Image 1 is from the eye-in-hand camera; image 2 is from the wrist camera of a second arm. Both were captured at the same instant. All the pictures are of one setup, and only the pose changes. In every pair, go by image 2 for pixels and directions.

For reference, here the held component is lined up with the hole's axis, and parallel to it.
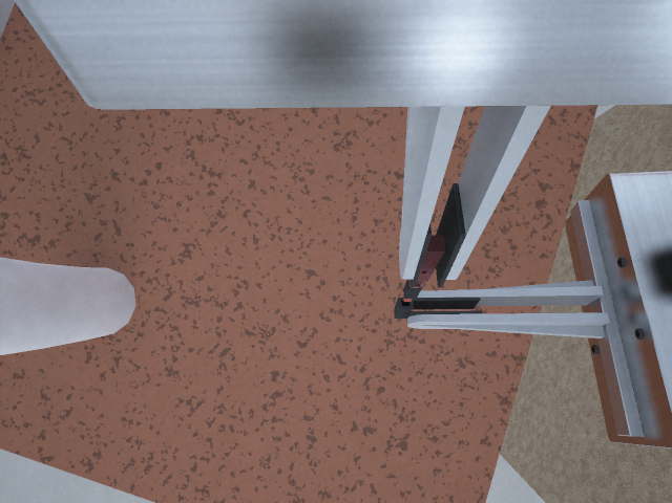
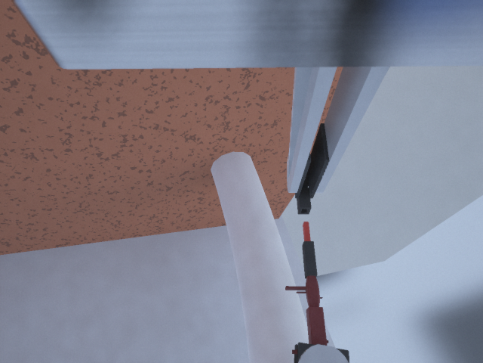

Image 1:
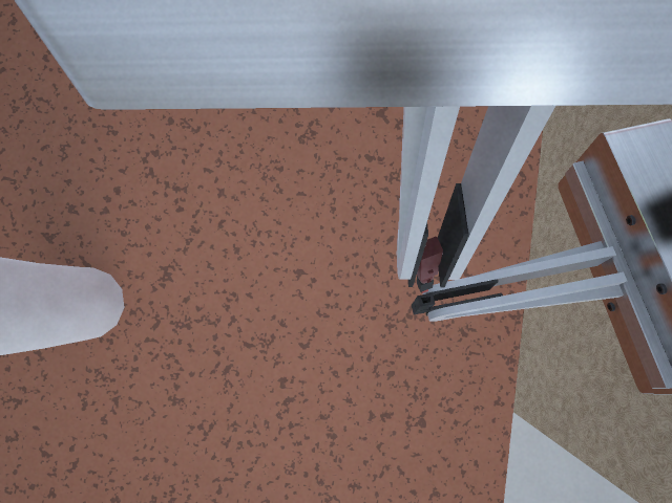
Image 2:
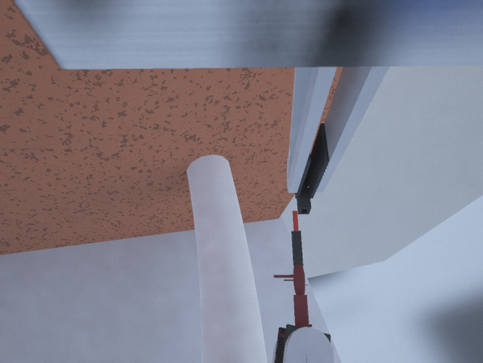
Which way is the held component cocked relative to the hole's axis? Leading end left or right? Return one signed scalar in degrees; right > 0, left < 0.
1

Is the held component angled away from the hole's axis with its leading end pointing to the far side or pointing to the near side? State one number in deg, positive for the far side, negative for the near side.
-9

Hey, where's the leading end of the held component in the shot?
[294, 211]

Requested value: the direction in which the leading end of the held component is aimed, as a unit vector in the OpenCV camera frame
[0.01, -0.92, 0.40]

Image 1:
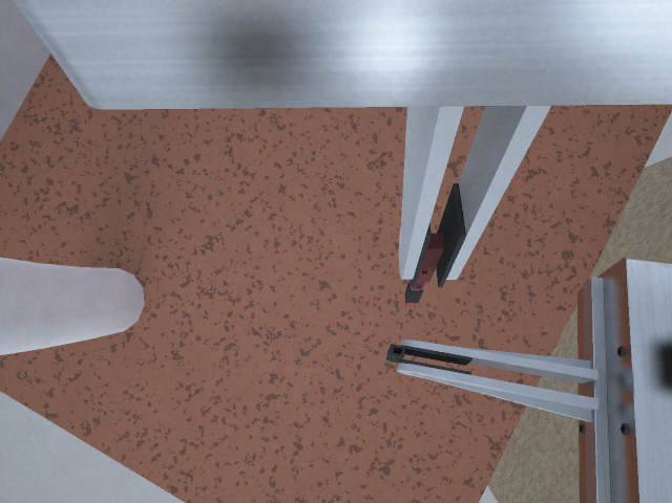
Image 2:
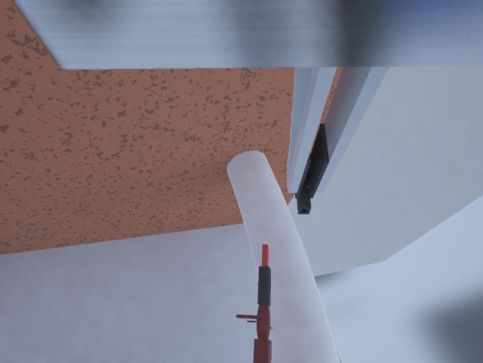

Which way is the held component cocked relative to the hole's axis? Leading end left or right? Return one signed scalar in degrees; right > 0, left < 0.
3

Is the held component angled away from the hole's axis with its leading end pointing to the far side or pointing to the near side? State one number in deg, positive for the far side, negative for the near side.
-1

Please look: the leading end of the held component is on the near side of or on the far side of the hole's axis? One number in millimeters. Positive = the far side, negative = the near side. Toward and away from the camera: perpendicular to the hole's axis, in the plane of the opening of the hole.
-3.4

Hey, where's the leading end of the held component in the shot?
[265, 245]

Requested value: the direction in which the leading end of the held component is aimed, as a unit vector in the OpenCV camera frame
[0.07, -0.86, 0.51]

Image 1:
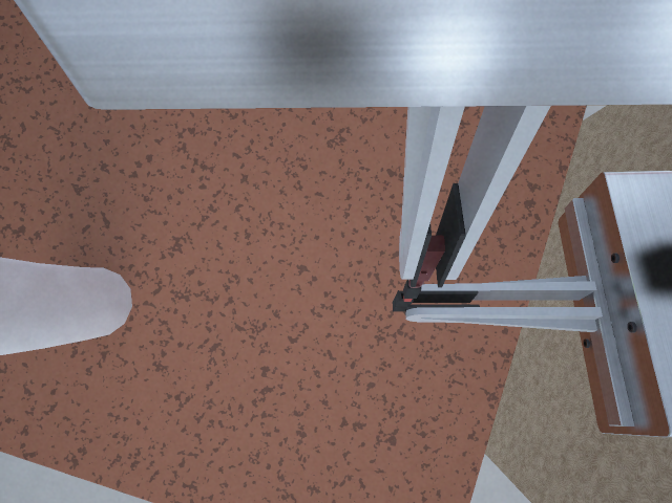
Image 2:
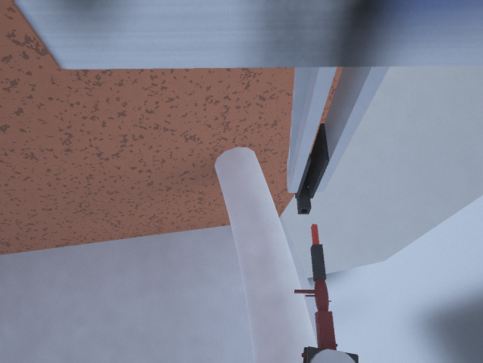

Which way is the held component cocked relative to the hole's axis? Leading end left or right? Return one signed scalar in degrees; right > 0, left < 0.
1

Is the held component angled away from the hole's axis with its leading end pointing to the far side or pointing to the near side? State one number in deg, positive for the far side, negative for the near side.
-2

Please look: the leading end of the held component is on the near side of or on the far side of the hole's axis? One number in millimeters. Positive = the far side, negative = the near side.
1.2

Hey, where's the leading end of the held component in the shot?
[314, 225]

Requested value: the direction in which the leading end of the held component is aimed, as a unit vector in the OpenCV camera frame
[0.02, -0.87, 0.50]
